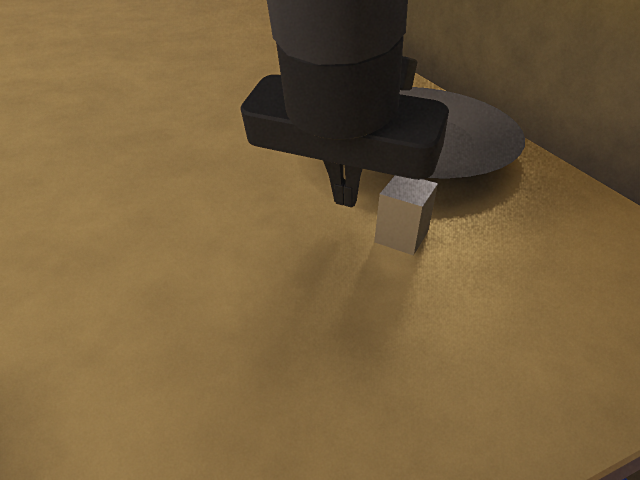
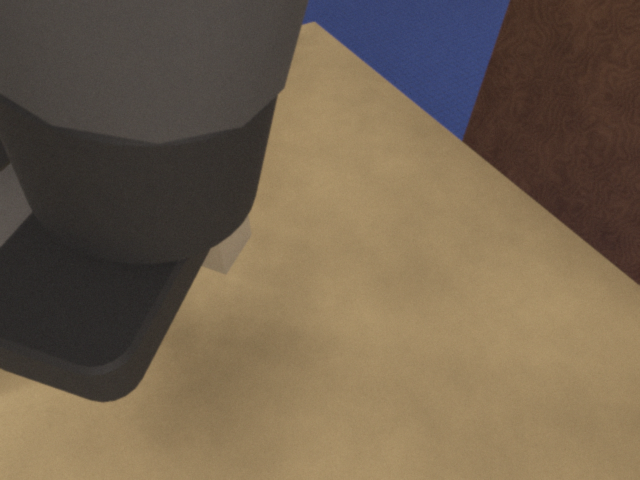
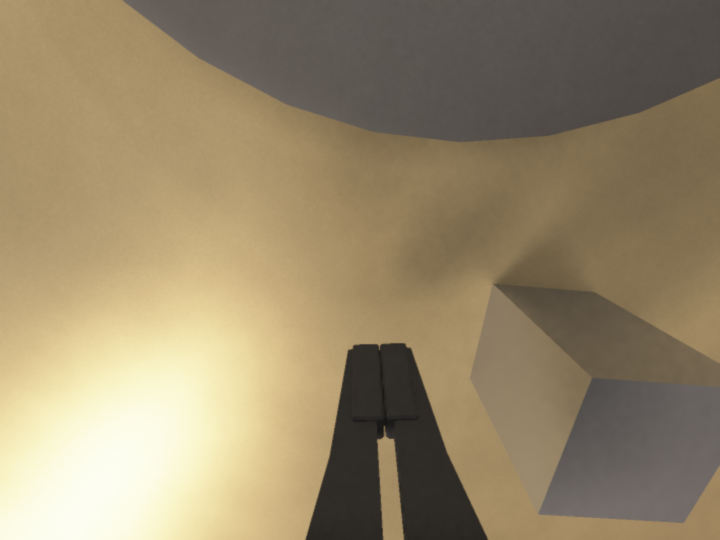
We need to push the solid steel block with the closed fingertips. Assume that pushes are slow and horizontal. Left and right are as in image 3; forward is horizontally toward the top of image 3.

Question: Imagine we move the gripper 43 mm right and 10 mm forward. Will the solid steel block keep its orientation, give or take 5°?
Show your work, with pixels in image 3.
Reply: The push goes from [379, 353] to [545, 321].
In image 3, it goes mostly right.
The center of mass is at [571, 382]. Projected to the push's height, it's at [556, 366].
The push's line passes above the center of mass.
Pushing right, above the center of mass, turns it clockwise.
Answer: No.
